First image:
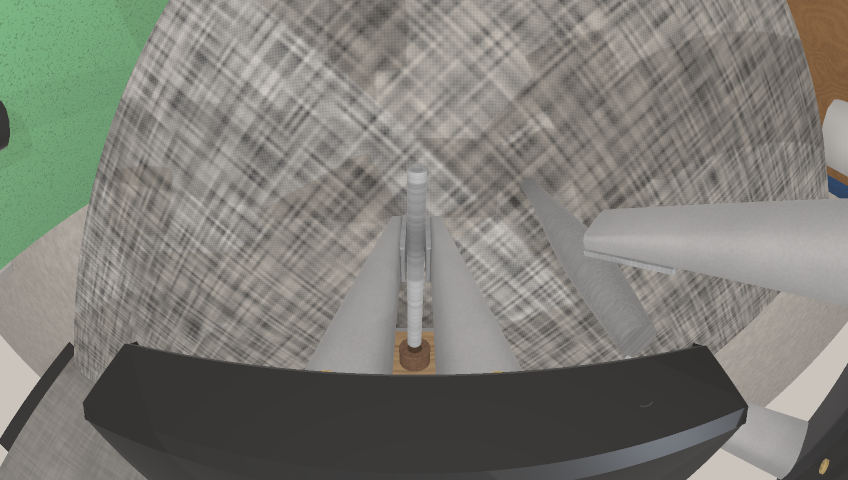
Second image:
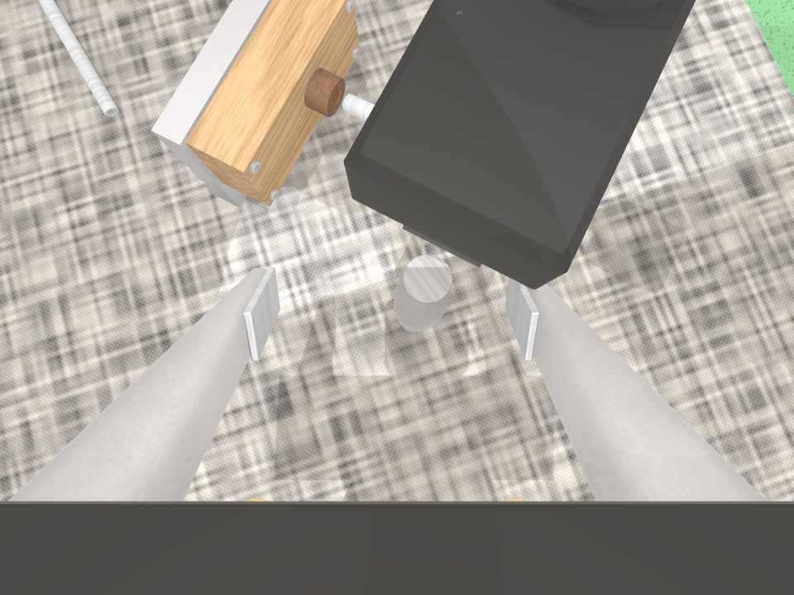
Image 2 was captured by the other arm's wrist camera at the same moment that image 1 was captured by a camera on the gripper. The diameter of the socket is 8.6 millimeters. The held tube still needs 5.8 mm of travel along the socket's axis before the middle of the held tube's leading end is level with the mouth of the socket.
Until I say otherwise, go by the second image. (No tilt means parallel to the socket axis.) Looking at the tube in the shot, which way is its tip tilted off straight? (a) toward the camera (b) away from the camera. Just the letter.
b

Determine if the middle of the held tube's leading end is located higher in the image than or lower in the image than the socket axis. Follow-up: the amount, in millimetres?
Higher, 0.6 mm
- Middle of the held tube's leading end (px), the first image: (414, 342)
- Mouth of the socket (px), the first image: (414, 347)
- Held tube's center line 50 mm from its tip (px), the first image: (415, 277)
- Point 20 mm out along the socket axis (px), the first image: (414, 322)
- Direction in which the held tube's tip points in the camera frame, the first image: [-0.02, 0.83, 0.56]
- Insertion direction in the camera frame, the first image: [0.00, 0.88, 0.48]
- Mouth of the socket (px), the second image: (336, 98)
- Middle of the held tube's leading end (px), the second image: (346, 101)
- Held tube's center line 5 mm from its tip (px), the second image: (356, 106)
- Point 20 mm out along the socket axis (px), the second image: (373, 116)
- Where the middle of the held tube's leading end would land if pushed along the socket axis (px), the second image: (335, 96)
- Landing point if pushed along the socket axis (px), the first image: (414, 348)
